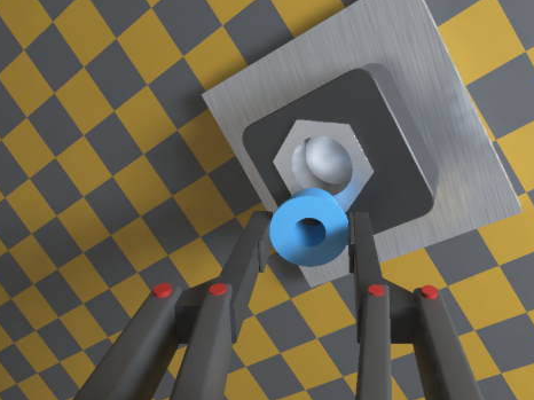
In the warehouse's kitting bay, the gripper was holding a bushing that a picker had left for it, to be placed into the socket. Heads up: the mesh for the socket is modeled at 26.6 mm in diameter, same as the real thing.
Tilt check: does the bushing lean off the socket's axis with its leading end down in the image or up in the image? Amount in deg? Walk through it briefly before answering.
Leading end at x=312, y=212
10 mm back along its center line: x=310, y=223
If it were straight, that would be at x=304, y=222
The difference has a component of 0.8 px down in the image
At about 2.28 px/mm, that's 0.8 / 2.28 = 0.4 mm
Its back end leans asin(0.4 / 10) = 2° that way, so its leading end points up in the image
Answer: 2° up
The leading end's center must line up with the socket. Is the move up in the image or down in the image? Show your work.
Leading end at x=312, y=212, socket at x=321, y=166
Gap along the axis ≈ 3.3 mm
Pushed straight in, it lands at x=315, y=209
Its miss has a component of 43.3 px down in the image
Scale that way ≈ 2.22 px/mm
Offset = 43.3 / 2.22 = 19.5 mm
Answer: Up
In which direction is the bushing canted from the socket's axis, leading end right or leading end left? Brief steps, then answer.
Leading end at x=312, y=212
10 mm back along its center line: x=310, y=223
If it were straight, that would be at x=304, y=222
The difference has a component of 6.5 px right
At about 2.36 px/mm, that's 6.5 / 2.36 = 2.8 mm
Its back end leans asin(2.8 / 10) = 16° that way, so its leading end points left
Answer: Left
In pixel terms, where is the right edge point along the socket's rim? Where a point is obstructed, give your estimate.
x=352, y=169
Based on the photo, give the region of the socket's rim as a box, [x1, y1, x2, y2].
[292, 135, 352, 196]
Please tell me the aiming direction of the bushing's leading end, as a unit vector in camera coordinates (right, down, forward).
[-0.04, -0.32, 0.95]
